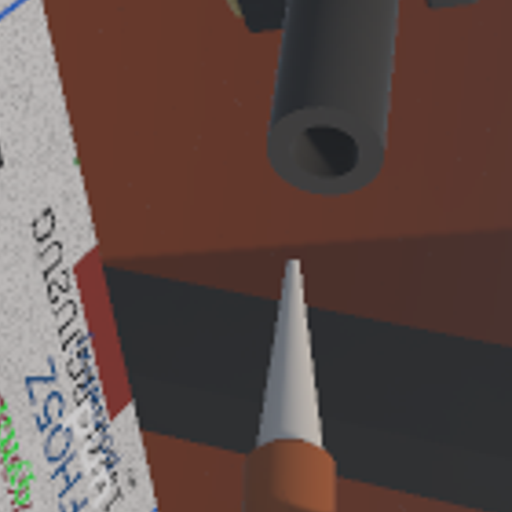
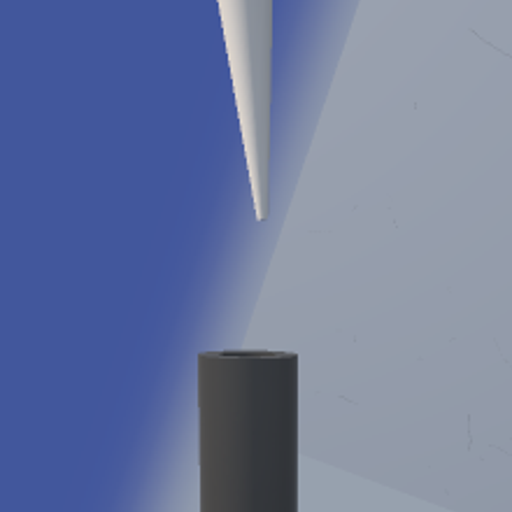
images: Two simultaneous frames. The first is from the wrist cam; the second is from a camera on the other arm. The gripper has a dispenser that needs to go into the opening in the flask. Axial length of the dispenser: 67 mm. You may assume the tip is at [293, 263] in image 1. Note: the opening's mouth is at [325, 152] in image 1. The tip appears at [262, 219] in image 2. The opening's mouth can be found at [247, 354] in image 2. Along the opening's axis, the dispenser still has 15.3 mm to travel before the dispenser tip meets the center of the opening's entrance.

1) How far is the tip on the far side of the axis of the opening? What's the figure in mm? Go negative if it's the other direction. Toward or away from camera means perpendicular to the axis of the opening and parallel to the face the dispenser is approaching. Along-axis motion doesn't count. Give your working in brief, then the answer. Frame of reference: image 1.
Image 1: tip at [293, 263], opening at [325, 152]
Image 2: tip at [262, 219], opening at [247, 354]
Let g be the gap along the axis, d the offset away from image 1's camera, and s the offset to the right in image 1
s ≈ -1.8 mm
In image 1 it looks 11.0 mm out along the axis: 0.69 g + 0.72 d = 11.0
In image 2 it looks 15.3 mm out along the axis: 1.0 g + 0.07 d + 0.03 s = 15.3
Solving: g = 15.3 mm, d = 0.6 mm
Final answer: 0.6
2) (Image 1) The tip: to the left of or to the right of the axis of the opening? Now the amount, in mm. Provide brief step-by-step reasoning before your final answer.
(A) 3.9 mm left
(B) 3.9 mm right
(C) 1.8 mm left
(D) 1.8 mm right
Tip at [293, 263], opening at [325, 152]
Gap along the axis ≈ 15.3 mm
Pushed straight in, it lands at [307, 153]
Its miss has a component of 17.6 px to the left
Scale that way ≈ 9.74 px/mm
Offset = 17.6 / 9.74 = 1.8 mm
Final answer: C
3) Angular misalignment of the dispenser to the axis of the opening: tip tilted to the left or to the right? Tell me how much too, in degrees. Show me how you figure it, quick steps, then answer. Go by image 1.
Tip at [293, 263]
20 mm back along its center line: [290, 424]
If it were straight, that would be at [272, 423]
The difference has a component of 17.8 px to the right
At about 10.83 px/mm, that's 17.8 / 10.83 = 1.6 mm
Its back end leans asin(1.6 / 20) = 5° that way, so its tip points to the left
Final answer: left, 5°
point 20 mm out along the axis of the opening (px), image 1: [307, 298]
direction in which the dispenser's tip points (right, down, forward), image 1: [-0.01, -0.84, 0.54]
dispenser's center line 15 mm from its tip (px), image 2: [251, 78]
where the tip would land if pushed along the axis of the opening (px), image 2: [263, 354]
